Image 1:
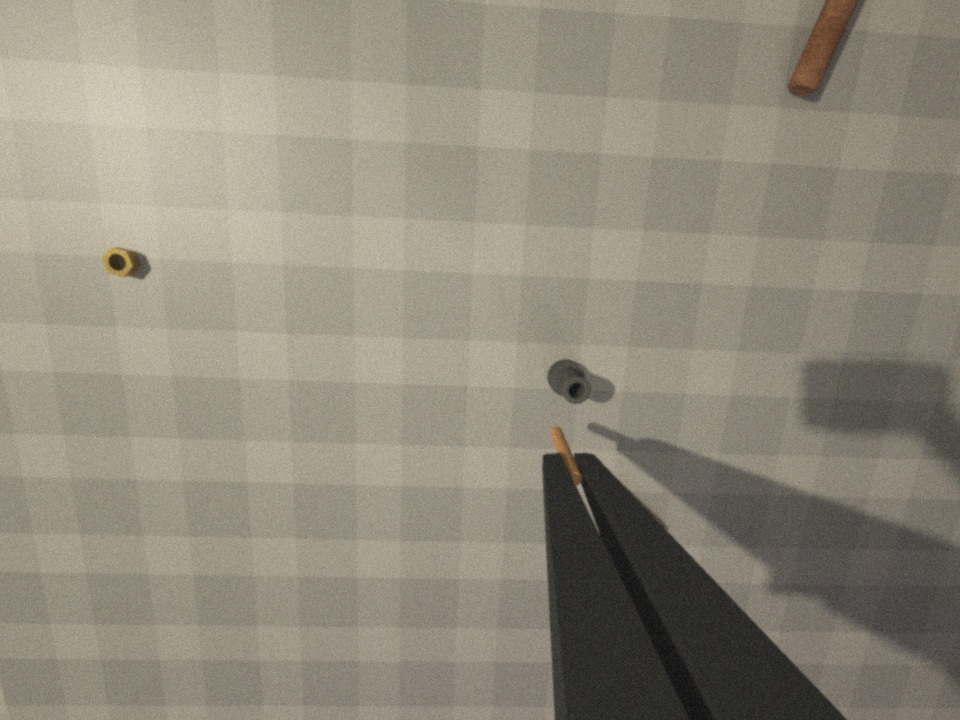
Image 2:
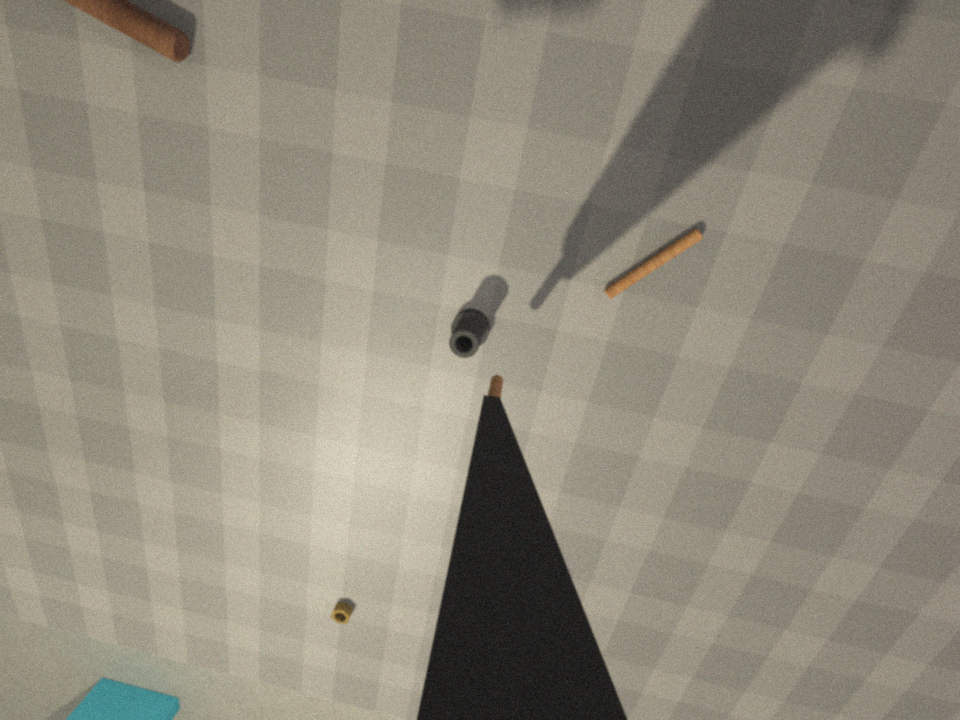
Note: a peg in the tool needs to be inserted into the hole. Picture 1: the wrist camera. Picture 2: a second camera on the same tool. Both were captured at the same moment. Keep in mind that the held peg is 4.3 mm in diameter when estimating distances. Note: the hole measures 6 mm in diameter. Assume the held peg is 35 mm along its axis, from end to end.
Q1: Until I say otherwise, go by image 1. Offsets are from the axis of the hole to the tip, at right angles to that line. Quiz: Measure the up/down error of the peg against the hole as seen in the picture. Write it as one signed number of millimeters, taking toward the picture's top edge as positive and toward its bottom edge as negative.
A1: -13.6 mm

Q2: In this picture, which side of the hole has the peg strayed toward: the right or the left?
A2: It has strayed toward the left.

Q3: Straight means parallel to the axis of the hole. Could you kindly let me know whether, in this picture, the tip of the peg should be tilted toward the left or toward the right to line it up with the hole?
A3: The tip should be tilted toward the left.
